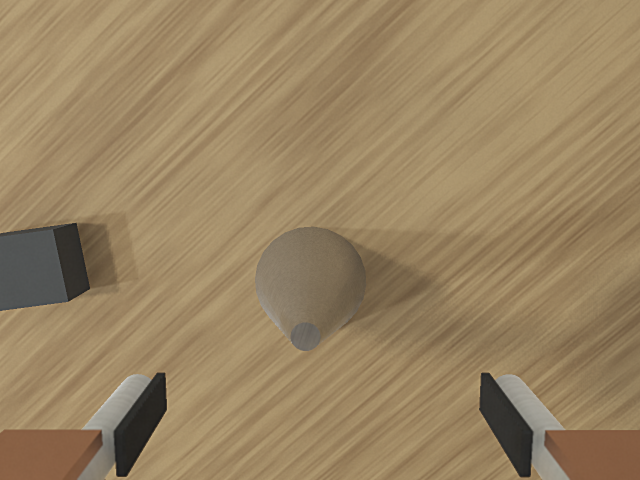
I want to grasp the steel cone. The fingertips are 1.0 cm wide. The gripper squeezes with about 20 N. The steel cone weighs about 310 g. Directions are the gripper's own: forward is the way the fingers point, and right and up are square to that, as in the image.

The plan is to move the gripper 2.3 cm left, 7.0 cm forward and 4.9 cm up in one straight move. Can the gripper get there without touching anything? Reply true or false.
true

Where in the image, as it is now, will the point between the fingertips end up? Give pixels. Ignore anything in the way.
[259, 180]

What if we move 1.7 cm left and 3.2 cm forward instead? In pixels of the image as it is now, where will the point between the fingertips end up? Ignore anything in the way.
[268, 347]

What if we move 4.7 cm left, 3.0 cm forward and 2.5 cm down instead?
[170, 427]

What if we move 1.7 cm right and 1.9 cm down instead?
[391, 461]

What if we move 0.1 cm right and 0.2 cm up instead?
[328, 382]

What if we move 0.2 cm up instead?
[322, 385]

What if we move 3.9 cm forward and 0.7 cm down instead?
[322, 358]
